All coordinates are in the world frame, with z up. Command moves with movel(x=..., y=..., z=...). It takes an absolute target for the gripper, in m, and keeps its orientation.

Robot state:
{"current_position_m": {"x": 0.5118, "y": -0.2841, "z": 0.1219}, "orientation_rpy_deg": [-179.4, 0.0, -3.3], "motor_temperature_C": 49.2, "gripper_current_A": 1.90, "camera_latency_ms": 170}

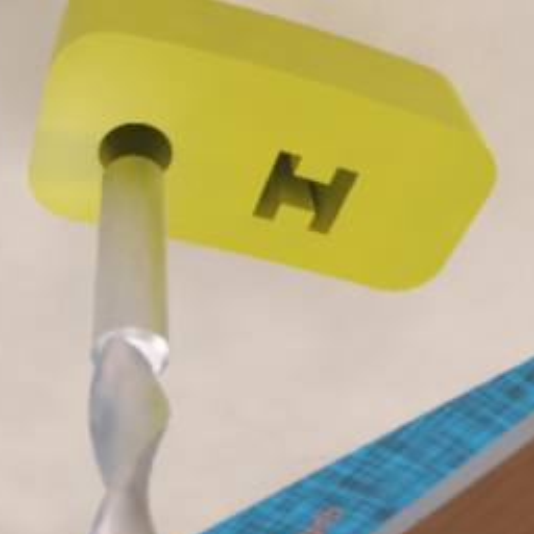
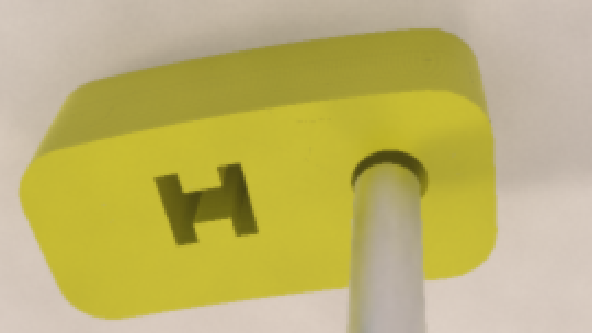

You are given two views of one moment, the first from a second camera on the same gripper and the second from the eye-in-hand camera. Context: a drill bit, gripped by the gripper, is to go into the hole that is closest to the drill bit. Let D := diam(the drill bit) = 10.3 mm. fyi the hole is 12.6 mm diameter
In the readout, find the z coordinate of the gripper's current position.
0.1219
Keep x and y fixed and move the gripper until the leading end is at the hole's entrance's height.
movel(x=0.5118, y=-0.2841, z=0.1171)
